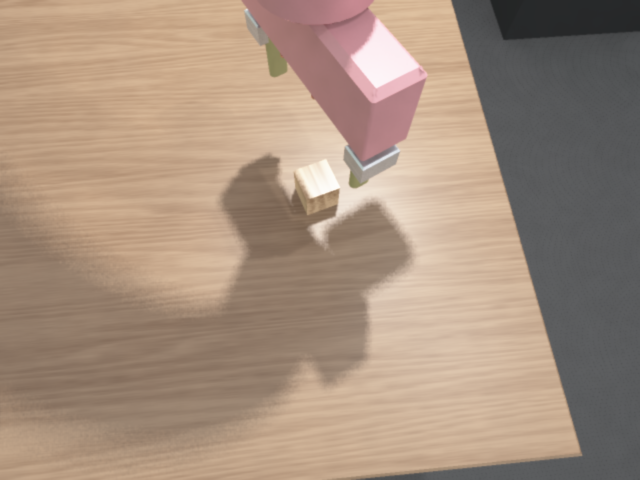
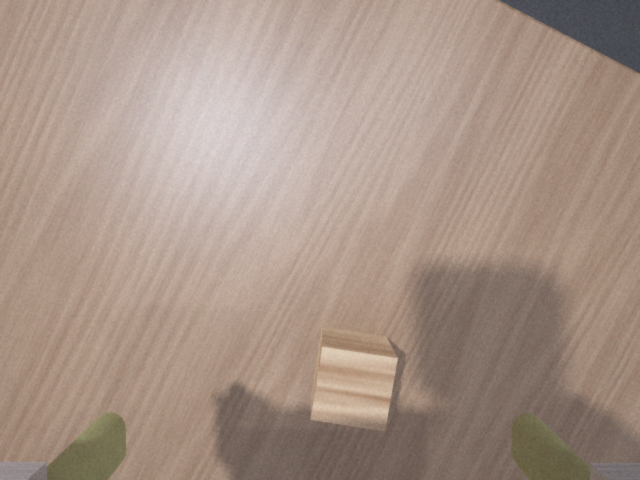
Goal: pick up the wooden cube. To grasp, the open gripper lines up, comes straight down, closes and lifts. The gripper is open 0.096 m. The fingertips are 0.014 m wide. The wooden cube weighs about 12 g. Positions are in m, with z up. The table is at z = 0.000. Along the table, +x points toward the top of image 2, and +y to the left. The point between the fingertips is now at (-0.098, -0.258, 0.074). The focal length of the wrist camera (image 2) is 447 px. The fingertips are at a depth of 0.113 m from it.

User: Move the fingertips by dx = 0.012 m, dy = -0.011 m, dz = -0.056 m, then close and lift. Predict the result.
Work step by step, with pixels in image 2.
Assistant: Open fingertips: (221, 328) and (476, 329)
Their height above the table: 0.018 m
Way in: clear.
The fingers overlap it by 0.009 m from their tips.
They meet a corner or a slope.
That's too steep for friction to hold.
Answer: It slips out as the fingers close.

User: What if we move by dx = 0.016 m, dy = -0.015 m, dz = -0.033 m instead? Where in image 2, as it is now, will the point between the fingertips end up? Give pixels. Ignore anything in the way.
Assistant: (365, 336)

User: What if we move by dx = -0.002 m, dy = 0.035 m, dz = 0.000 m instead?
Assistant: (179, 444)

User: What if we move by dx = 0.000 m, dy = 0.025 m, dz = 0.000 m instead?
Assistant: (218, 435)
